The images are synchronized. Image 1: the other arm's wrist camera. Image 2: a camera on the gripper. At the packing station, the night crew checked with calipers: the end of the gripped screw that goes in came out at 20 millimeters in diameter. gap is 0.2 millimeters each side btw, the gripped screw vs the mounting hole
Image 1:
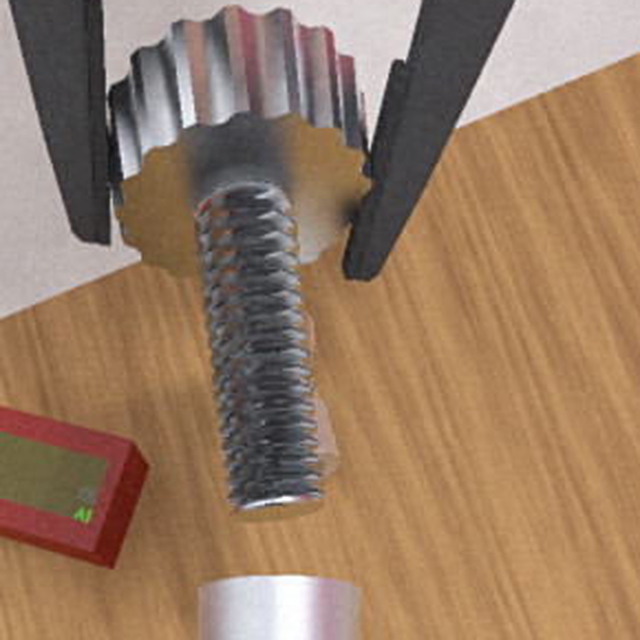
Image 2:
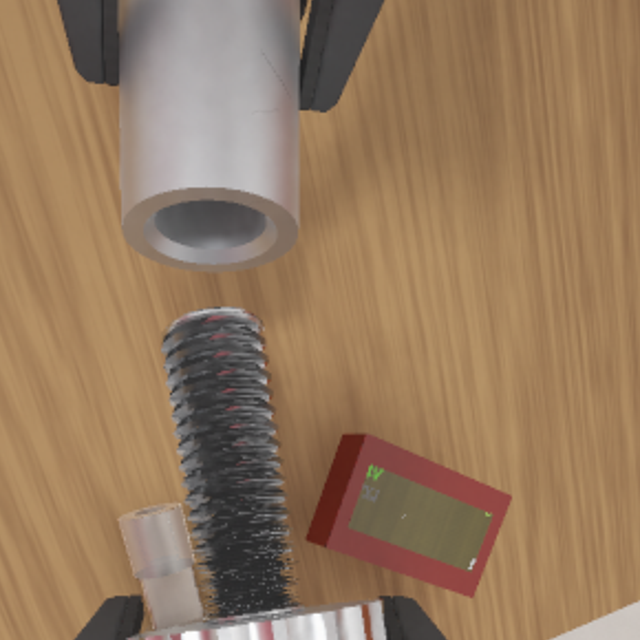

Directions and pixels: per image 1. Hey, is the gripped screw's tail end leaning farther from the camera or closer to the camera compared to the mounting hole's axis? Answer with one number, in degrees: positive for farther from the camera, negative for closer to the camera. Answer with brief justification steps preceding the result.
Tip at (277, 513)
50 mm back along its center line: (246, 241)
If it were straight, that would be at (279, 259)
The difference has a component of 21.4 px closer to the camera
At about 3.66 px/mm, that's 21.4 / 3.66 = 5.8 mm
Its tail end leans asin(5.8 / 50) = 7° that way, so its tip points farther from the camera
Answer: -7
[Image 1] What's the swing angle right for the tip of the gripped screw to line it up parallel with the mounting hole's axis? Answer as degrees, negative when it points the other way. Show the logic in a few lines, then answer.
Tip at (277, 513)
50 mm back along its center line: (246, 241)
If it were straight, that would be at (279, 259)
The difference has a component of 32.5 px left
At about 5.13 px/mm, that's 32.5 / 5.13 = 6.3 mm
Its tail end leans asin(6.3 / 50) = 7° that way, so its tip points right
Answer: -7
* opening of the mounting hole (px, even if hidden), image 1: (278, 591)
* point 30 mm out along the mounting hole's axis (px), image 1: (280, 438)
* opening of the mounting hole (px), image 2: (210, 235)
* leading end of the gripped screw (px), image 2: (211, 329)
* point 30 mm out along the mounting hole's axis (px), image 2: (211, 403)
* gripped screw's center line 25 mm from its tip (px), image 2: (230, 461)
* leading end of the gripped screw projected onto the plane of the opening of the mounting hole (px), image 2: (210, 240)
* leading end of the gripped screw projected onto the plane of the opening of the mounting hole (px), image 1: (277, 593)
